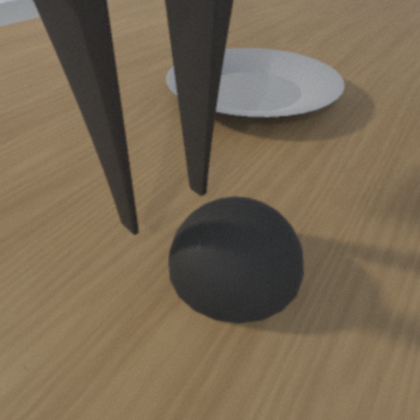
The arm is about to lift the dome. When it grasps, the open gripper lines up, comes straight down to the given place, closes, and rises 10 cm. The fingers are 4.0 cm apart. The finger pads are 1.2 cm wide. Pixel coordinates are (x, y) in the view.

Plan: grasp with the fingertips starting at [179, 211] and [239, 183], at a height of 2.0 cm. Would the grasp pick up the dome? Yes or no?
No
